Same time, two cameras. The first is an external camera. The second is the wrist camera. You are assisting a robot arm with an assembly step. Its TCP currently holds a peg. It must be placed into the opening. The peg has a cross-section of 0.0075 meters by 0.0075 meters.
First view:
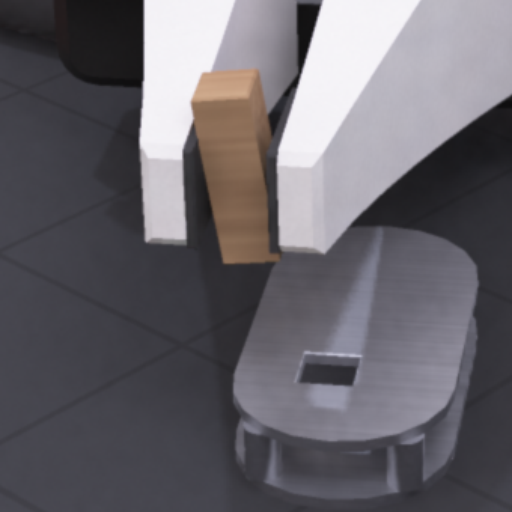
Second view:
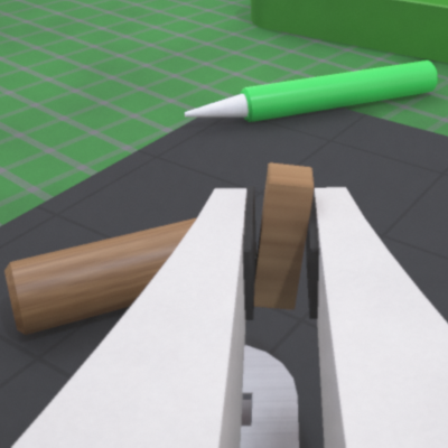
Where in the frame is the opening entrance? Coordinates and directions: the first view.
(328, 368)
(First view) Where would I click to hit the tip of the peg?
(257, 248)
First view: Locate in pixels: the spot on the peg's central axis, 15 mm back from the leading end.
(237, 150)
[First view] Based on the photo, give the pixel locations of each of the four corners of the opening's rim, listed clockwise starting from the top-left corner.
(305, 352), (360, 356), (352, 385), (295, 381)
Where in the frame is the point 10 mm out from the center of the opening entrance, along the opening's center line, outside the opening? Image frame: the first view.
(327, 305)
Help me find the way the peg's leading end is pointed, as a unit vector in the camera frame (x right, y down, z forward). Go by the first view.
[0.13, 0.84, 0.52]
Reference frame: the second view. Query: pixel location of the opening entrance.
(230, 409)
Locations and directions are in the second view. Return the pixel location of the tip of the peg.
(273, 296)
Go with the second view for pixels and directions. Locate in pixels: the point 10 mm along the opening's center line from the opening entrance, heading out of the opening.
(228, 369)
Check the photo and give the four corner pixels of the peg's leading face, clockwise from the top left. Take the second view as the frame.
(252, 283), (293, 286), (294, 311), (251, 307)
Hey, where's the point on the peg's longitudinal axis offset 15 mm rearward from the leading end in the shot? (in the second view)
(283, 224)
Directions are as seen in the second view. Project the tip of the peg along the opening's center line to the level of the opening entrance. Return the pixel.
(274, 384)
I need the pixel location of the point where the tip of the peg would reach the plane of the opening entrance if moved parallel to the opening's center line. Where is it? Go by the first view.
(261, 387)
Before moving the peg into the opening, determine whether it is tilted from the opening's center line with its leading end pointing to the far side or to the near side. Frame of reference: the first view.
far side
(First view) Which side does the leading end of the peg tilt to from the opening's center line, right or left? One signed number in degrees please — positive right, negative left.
8
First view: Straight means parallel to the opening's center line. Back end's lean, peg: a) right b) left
b
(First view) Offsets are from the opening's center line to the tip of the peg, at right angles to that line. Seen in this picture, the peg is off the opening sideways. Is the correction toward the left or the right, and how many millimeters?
Toward the right, 9.1 mm
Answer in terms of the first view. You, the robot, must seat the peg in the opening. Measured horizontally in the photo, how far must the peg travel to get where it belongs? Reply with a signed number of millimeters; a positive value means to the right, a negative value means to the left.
+9.1 mm
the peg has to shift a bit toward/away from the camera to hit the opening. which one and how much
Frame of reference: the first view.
away, 4.3 mm
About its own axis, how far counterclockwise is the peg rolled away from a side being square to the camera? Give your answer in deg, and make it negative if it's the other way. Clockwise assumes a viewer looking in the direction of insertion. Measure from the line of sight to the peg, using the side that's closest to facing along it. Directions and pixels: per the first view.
-16
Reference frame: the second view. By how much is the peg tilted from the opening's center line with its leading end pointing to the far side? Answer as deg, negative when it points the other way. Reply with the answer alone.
-3
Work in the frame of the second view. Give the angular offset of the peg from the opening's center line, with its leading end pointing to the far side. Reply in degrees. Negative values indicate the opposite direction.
-3
